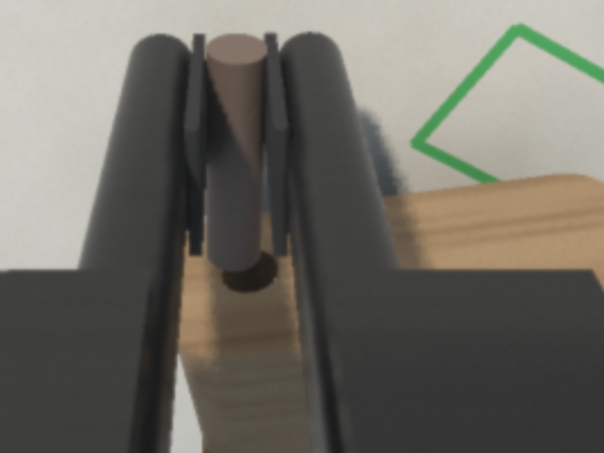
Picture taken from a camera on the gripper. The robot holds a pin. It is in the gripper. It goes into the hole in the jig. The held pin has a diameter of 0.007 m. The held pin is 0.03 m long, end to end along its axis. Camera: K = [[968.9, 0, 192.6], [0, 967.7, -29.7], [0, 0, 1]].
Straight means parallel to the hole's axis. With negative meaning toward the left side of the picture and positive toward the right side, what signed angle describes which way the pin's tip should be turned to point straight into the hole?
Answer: +11°
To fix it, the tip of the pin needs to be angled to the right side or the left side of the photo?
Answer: It needs to be angled to the right side.
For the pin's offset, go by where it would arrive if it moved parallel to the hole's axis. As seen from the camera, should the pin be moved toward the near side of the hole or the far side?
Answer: far
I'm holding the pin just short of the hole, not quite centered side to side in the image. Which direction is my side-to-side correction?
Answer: Rightward.
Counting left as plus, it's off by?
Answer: 1.6 mm
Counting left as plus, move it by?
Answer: -1.6 mm
